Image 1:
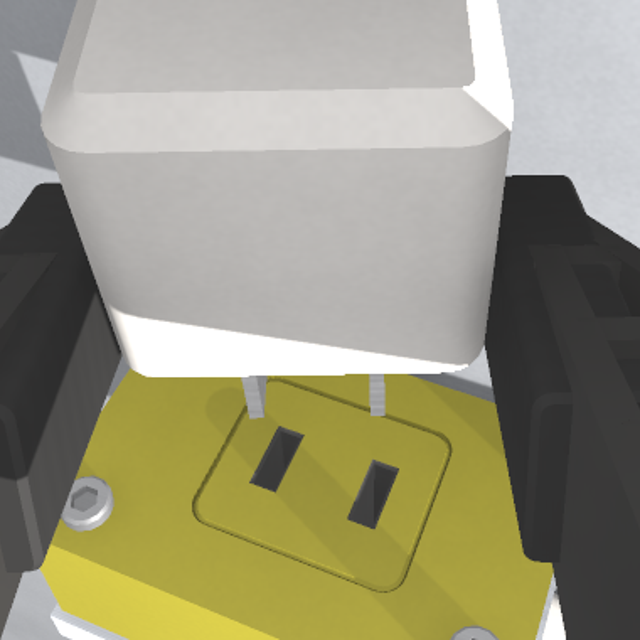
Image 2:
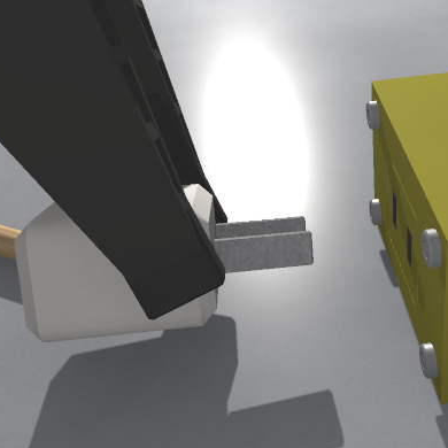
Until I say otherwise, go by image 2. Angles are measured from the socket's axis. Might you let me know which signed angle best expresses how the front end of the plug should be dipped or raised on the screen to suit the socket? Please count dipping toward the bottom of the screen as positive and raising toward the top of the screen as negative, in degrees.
-2°
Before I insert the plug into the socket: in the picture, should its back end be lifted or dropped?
Dropped
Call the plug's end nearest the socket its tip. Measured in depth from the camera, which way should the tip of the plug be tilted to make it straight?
Toward the camera
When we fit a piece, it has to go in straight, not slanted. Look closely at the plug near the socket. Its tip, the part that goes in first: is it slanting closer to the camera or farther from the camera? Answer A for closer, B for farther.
B
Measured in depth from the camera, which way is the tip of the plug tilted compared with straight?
Away from the camera
